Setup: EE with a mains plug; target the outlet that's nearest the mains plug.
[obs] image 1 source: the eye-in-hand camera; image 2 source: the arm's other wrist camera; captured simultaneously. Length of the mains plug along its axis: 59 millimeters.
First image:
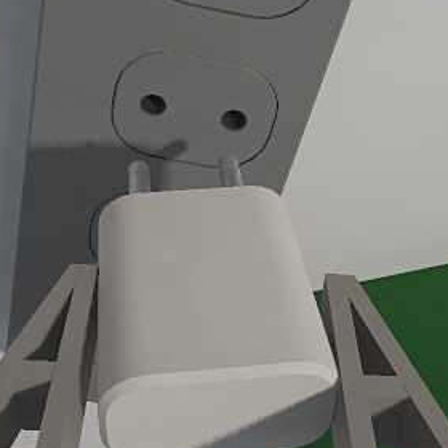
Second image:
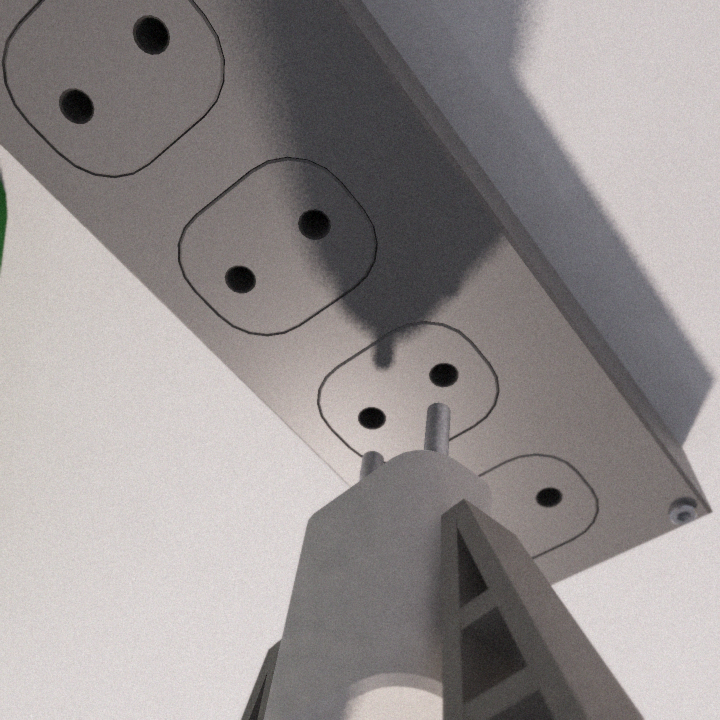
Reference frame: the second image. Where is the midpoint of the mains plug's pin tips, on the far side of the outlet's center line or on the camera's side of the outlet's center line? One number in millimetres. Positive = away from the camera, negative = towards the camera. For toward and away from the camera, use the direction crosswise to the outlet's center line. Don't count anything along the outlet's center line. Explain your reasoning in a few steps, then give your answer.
The second image: tip at (405, 433), outlet at (407, 397)
The first image: tip at (182, 164), outlet at (193, 113)
Let g be the gap along the axis, d the offset away from the second image's camera, and s the offset to the right in the second image
s ≈ -0.4 mm
In the second image it looks 7.1 mm out along the axis: 0.58 g + 0.82 d = 7.1
In the first image it looks 11.1 mm out along the axis: 0.59 g - 0.58 d - 0.57 s = 11.1
Solving: g = 15.9 mm, d = -2.6 mm
So: -2.6
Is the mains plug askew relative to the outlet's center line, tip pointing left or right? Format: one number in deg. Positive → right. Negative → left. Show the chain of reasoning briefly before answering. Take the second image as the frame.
Tip at (405, 433)
50 mm back along its center line: (377, 678)
If it were straight, that would be at (405, 654)
The difference has a component of 29.1 px left
At about 7.01 px/mm, that's 29.1 / 7.01 = 4.2 mm
Its rear end leans asin(4.2 / 50) = 5° that way, so its tip points right
So: 5
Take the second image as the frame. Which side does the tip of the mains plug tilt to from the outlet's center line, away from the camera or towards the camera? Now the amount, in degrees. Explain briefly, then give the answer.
If it were straight, the mains plug would be seen about 38° from end-on
It's seen about 45° from end-on
Its rear end leans 45 - 38 = 7° away from the camera, so its tip points towards the camera
So: 7 deg towards
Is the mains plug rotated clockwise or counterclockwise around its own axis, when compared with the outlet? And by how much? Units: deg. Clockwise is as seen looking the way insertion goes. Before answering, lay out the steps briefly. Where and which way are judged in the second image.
Across its tip, its midline runs from (397, 428) to (413, 439)
Matched to the outlet, that would run from (398, 427) to (411, 440)
So it's rolled about 11° counterclockwise
So: 11 deg counterclockwise
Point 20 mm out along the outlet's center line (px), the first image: (189, 169)
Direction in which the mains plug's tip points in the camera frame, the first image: [-0.10, -0.52, 0.85]
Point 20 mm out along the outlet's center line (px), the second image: (407, 457)
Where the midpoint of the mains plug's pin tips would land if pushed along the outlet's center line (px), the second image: (405, 387)
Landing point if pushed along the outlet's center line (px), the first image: (186, 120)
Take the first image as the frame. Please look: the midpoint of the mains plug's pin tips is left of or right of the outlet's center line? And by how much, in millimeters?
1.5 mm left
